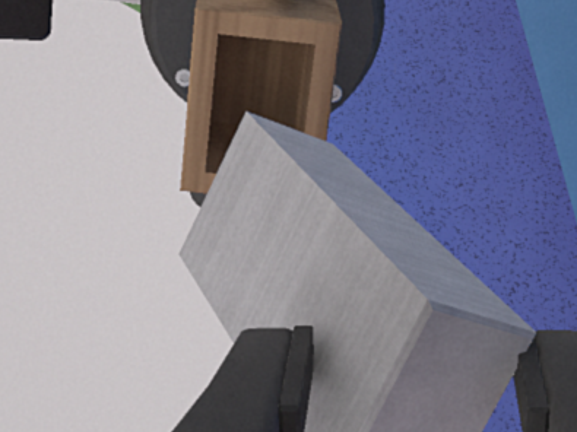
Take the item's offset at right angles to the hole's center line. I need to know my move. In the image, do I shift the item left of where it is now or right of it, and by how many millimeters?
Right of it, 0.7 mm
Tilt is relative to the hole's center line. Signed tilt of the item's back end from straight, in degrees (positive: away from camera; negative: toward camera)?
+2°
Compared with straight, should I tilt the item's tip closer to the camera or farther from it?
Farther from the camera.
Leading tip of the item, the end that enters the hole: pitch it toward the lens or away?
Away
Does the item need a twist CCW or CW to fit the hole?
It needs a 20° twist CCW.
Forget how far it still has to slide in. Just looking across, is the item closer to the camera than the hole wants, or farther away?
farther away
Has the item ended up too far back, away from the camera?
Yes
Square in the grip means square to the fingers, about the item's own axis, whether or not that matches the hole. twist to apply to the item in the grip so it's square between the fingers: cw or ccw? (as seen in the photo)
ccw
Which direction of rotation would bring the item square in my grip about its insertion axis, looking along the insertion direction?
Counterclockwise
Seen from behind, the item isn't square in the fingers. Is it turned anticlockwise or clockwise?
clockwise
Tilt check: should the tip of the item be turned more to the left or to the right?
right
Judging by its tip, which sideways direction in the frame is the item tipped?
Left
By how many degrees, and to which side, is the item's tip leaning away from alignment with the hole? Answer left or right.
19 degrees, left
